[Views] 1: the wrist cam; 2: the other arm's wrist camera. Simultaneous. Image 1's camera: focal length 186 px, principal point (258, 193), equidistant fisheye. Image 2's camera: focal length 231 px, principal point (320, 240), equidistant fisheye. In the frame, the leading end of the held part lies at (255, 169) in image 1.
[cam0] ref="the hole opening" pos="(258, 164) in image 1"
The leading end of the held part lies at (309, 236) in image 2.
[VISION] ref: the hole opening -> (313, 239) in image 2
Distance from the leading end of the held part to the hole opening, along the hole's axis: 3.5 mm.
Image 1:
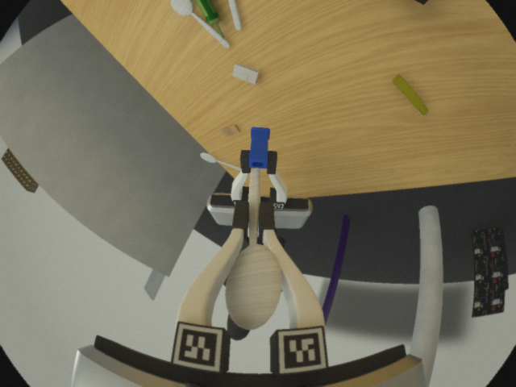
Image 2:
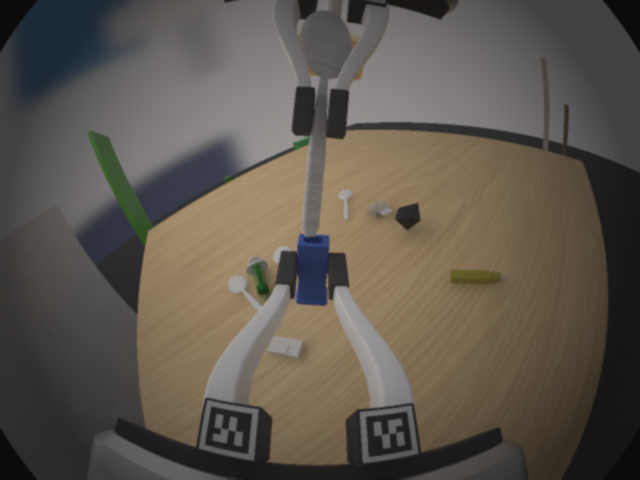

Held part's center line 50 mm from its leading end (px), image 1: (253, 214)
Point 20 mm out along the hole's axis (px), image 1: (256, 185)
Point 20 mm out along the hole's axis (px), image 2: (315, 200)
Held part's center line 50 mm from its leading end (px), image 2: (319, 122)
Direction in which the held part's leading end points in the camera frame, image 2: [-0.09, 0.96, 0.26]
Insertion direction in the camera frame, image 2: [-0.04, 0.82, 0.57]
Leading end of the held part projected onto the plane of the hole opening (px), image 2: (309, 242)
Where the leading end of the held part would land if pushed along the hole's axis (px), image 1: (255, 166)
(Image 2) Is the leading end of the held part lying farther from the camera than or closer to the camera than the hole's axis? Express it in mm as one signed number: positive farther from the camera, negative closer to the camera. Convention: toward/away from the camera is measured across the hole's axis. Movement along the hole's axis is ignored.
-2.2
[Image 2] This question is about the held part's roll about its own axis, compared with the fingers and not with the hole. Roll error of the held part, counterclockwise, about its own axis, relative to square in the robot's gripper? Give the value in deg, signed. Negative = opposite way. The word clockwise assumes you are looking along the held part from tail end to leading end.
29.4
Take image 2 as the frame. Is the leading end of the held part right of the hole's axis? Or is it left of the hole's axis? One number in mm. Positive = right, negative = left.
-1.8
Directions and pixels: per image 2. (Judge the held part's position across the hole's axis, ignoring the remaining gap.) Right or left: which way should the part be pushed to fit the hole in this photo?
It should be pushed to the right.
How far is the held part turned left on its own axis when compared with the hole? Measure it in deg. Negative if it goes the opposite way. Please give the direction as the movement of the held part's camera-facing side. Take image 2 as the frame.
-29.4
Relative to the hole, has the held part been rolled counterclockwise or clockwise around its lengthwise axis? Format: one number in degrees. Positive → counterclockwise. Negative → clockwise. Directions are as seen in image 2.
29.4
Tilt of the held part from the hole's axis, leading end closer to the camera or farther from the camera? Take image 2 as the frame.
Closer
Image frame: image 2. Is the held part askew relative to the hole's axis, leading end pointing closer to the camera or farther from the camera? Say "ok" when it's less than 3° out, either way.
Closer
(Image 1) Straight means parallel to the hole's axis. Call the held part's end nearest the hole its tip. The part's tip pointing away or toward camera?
away
